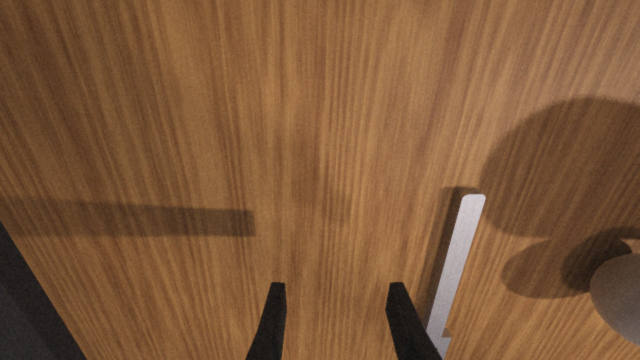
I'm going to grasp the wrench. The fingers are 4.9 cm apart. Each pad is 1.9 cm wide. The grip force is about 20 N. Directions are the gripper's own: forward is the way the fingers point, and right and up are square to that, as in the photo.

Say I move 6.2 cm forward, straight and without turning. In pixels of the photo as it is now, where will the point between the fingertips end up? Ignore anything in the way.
(330, 221)

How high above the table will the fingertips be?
-0.7 cm

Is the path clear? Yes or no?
No
